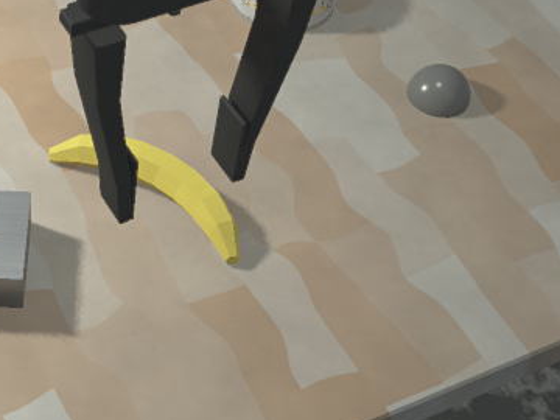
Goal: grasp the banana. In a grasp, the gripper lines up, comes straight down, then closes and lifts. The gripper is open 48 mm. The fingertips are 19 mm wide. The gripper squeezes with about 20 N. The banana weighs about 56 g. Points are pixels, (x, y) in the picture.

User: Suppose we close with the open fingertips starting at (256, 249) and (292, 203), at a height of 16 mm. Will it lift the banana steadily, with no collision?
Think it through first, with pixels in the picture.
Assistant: Way in: clear.
Between the pads: nothing. They close 11 mm to the side of it.
Answer: No
